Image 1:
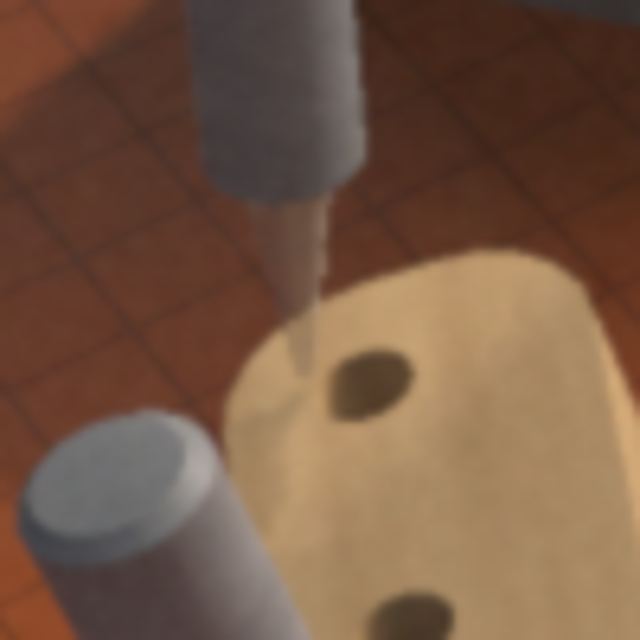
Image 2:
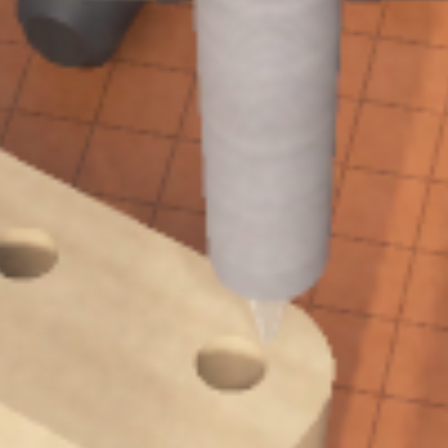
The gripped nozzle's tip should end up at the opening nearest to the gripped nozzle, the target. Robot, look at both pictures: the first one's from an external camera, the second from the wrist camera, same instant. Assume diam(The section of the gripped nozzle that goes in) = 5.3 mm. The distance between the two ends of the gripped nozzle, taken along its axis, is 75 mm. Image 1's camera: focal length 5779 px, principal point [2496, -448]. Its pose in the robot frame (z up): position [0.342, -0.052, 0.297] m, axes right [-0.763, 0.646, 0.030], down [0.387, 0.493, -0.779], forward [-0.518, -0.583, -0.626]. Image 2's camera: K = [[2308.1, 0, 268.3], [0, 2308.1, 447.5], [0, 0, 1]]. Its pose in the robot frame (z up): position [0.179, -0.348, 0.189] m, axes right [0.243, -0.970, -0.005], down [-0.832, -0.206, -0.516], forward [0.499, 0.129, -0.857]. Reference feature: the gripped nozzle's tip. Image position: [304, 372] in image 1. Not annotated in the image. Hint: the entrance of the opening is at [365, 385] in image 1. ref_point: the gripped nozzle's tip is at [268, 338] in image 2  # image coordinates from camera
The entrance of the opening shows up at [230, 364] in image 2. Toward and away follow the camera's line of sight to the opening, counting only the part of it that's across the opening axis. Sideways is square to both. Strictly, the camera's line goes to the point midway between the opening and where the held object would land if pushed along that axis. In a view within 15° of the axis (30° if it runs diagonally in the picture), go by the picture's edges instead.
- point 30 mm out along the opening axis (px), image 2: [248, 102]
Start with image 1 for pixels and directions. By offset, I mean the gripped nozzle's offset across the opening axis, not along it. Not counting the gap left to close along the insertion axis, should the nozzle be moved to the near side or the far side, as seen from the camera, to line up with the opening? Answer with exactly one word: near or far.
near
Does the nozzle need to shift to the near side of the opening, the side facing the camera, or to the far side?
near
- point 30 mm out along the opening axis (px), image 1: [201, 46]
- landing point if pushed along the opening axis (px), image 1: [310, 385]
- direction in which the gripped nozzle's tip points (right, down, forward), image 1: [-0.12, 0.85, 0.51]
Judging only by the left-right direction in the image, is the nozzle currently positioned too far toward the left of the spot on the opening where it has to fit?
Yes
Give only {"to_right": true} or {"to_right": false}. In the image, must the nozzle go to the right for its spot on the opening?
{"to_right": true}
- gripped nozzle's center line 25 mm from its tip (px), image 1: [272, 43]
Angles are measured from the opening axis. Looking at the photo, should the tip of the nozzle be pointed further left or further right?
It should be pointed further right.
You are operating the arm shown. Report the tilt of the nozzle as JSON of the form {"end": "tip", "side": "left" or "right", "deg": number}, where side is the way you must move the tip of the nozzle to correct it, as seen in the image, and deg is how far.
{"end": "tip", "side": "right", "deg": 14.8}
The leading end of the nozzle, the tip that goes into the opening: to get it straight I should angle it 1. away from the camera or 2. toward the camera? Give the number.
1
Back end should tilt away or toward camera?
toward
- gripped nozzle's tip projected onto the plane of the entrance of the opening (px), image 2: [267, 348]
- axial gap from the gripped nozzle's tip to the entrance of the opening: 1.2 mm
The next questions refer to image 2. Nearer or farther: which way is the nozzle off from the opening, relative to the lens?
Farther
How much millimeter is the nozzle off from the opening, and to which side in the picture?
2.9 mm to the right
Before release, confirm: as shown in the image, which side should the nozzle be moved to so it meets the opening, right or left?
Left
